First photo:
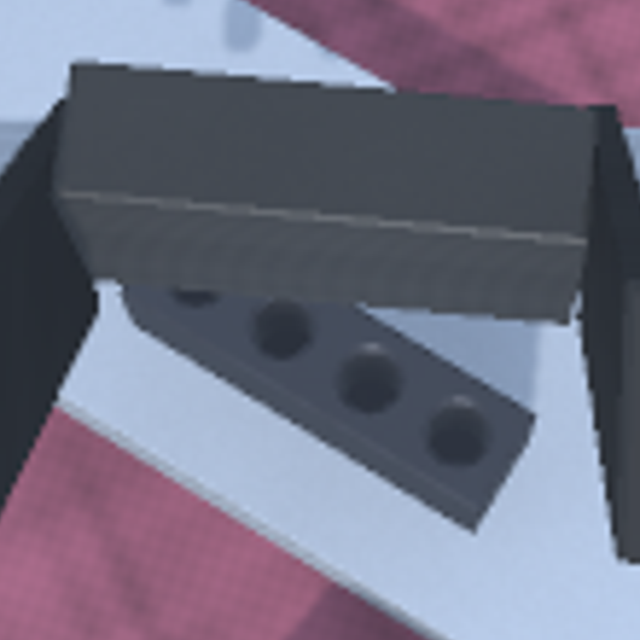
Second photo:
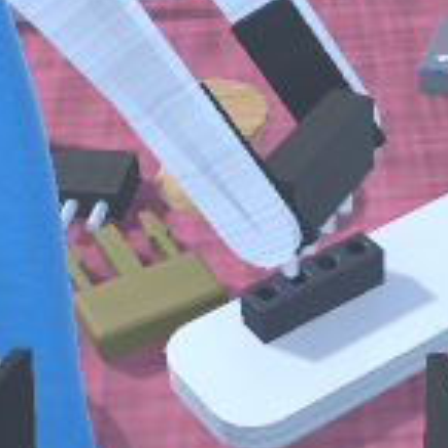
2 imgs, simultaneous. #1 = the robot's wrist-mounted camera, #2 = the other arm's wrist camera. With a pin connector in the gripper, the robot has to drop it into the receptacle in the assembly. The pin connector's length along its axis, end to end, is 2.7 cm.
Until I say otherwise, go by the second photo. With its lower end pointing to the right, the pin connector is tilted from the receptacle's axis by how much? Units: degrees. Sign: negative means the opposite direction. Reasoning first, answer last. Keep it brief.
Lower end at (318, 239)
20 mm back along its center line: (315, 161)
If it were straight, that would be at (313, 162)
The difference has a component of 2.2 px to the right
At about 5.0 px/mm, that's 2.2 / 5.0 = 0.4 mm
Its top leans asin(0.4 / 20) = 1° that way, so its lower end points to the left
Final answer: -1
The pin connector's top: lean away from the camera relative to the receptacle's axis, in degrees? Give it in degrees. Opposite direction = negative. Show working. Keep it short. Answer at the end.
Lower end at (318, 239)
20 mm back along its center line: (315, 161)
If it were straight, that would be at (313, 162)
The difference has a component of 0.7 px further from the camera
At about 2.92 px/mm, that's 0.7 / 2.92 = 0.2 mm
Its top leans asin(0.2 / 20) = 1° that way, so its lower end points nearer to the camera
Final answer: 1
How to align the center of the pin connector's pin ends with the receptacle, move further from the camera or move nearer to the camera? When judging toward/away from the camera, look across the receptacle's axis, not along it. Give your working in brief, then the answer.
The second photo: lower end at (318, 239), receptacle at (312, 268)
The first photo: lower end at (344, 281), receptacle at (326, 352)
Let g be the gap along the axis, d the offset away from the second photo's camera, and s the offset to the right in the second photo
s ≈ 1.8 mm
In the second photo it looks 6.0 mm out along the axis: 0.76 g + 0.65 d = 6.0
In the first photo it looks 1.9 mm across the axis (right is positive): -0.95 d - 0.3 s = 1.9
Solving: g = 10.1 mm, d = -2.6 mm
Final answer: Further
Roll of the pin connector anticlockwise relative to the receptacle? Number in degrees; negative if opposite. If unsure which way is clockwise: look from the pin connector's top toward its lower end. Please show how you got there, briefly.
Across its lower end, its midline runs from (312, 237) to (325, 242)
Matched to the receptacle, that would run from (314, 236) to (323, 243)
So it's rolled about 26° anticlockwise
Final answer: 26
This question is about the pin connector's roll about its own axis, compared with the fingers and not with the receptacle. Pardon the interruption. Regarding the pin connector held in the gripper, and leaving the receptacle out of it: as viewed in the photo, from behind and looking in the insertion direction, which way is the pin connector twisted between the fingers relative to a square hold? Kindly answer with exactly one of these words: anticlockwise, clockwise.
clockwise
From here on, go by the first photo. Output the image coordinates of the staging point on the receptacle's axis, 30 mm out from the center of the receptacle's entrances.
(311, 233)
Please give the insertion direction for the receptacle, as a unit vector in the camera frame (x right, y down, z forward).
[-0.04, 0.36, 0.93]
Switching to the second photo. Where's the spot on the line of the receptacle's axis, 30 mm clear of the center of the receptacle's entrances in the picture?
(304, 156)
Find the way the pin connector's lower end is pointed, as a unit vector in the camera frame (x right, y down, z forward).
[0.03, 0.72, 0.69]
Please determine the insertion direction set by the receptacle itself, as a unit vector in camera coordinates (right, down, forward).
[0.05, 0.71, 0.70]
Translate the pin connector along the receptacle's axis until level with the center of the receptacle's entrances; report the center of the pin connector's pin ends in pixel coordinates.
(321, 276)
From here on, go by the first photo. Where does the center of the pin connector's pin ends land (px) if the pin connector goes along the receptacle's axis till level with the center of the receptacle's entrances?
(347, 318)
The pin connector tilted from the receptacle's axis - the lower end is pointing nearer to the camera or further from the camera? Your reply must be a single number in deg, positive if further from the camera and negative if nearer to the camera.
-1
